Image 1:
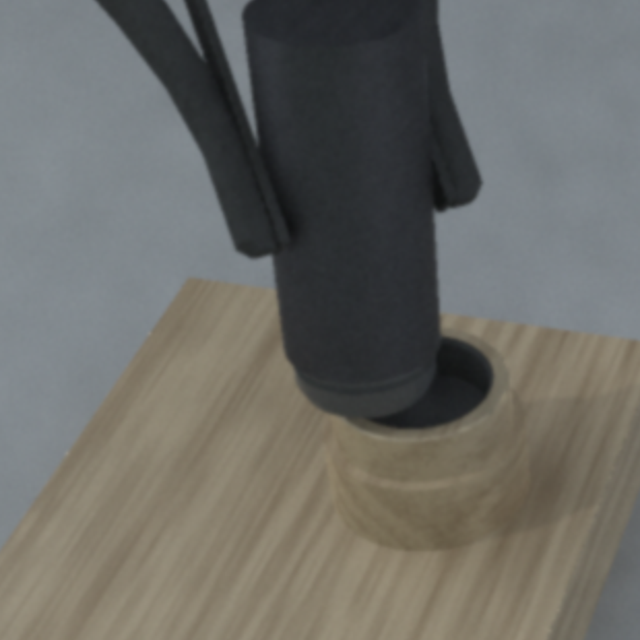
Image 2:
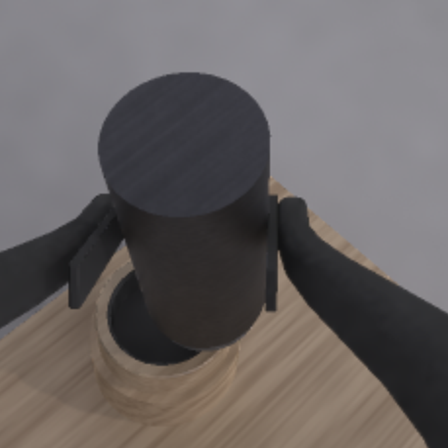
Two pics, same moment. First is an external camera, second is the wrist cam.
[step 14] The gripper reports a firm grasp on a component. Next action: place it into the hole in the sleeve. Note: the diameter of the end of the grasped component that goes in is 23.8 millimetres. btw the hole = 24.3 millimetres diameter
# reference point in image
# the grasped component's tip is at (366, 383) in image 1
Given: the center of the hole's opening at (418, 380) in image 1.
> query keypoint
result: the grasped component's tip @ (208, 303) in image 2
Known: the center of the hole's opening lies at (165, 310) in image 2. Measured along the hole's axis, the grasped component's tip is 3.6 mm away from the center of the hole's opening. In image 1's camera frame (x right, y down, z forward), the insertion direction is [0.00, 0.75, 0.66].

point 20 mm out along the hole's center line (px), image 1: (407, 288)
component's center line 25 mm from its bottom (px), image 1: (354, 255)
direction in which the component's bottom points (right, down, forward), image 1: [-0.01, 0.83, 0.56]
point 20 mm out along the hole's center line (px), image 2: (163, 266)
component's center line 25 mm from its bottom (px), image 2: (201, 255)
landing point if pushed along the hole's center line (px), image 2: (207, 310)
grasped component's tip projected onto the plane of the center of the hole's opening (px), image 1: (368, 400)
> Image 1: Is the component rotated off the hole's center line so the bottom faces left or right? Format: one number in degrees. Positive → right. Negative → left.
-2.2
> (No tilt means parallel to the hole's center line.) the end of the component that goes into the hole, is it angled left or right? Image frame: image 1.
left
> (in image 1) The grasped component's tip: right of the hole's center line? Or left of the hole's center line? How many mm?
left, 8.9 mm
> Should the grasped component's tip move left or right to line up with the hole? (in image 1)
right
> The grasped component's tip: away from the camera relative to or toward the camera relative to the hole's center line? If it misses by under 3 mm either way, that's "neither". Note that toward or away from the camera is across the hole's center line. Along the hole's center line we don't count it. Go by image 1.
toward
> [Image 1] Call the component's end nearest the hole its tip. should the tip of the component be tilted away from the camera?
yes
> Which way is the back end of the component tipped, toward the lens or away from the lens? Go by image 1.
Away from the lens
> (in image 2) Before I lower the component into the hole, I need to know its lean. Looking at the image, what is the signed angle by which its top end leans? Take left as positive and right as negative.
4.6°
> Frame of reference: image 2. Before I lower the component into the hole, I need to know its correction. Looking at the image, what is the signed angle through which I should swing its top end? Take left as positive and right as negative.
-4.6°
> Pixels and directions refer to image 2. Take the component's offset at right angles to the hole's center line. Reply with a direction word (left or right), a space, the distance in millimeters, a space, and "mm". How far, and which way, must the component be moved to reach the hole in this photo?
left 9.6 mm
